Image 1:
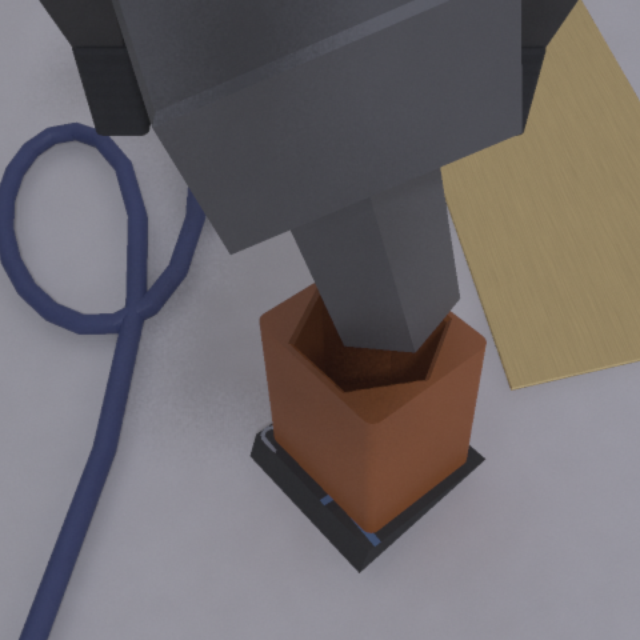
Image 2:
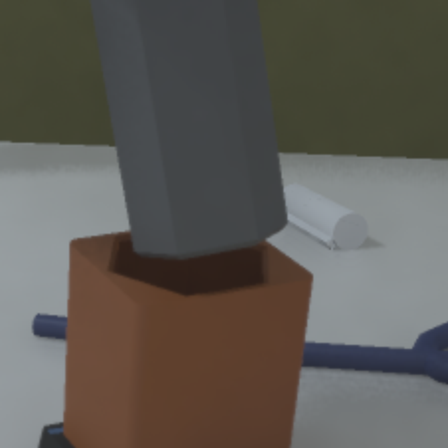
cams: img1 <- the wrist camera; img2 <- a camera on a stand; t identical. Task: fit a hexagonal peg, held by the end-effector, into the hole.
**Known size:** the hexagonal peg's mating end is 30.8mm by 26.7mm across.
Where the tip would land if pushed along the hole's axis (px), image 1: (389, 313)
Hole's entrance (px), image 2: (189, 258)
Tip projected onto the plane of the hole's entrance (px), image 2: (209, 270)
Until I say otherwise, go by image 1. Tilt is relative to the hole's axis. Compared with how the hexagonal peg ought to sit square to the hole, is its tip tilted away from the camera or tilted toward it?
Away from the camera
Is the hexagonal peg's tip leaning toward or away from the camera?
It's leaning away from the camera.
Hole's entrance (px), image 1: (370, 330)
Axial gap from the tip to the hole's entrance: 5.7 mm
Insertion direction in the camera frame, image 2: [-0.03, 0.84, 0.53]
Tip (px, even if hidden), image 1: (390, 295)
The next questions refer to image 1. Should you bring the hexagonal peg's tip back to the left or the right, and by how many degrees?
The left, 9°
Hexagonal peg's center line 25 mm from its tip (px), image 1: (372, 237)
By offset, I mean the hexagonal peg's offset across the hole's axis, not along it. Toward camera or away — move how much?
5.2 mm toward the camera.
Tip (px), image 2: (211, 243)
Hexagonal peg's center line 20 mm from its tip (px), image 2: (195, 141)
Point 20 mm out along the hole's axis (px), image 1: (371, 265)
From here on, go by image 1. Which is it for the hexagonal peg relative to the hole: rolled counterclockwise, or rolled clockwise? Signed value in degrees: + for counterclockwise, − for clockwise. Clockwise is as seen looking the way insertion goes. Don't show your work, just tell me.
-23
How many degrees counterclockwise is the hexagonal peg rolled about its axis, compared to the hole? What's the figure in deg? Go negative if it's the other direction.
-23
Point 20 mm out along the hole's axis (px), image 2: (197, 163)
